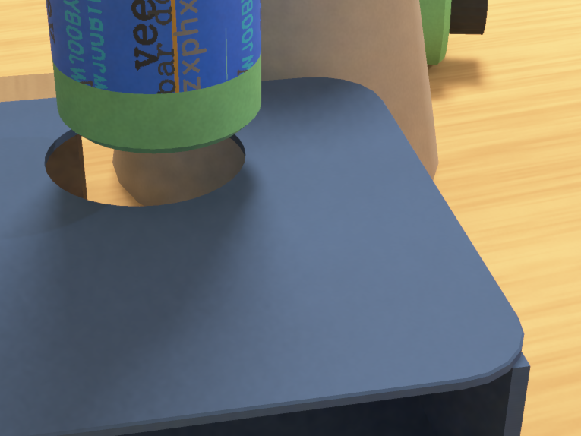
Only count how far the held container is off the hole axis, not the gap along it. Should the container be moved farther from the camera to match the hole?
Yes
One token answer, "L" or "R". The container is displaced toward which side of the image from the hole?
R
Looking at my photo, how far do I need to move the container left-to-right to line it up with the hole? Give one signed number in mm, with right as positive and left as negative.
-3 mm
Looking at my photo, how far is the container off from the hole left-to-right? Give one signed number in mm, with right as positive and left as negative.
+3 mm
